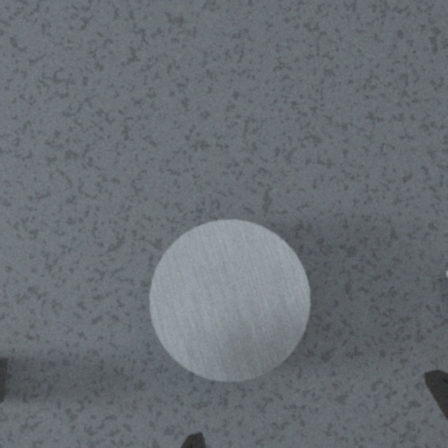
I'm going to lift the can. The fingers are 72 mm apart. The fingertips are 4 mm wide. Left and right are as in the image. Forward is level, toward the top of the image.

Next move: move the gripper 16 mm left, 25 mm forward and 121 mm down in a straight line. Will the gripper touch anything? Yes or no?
Yes
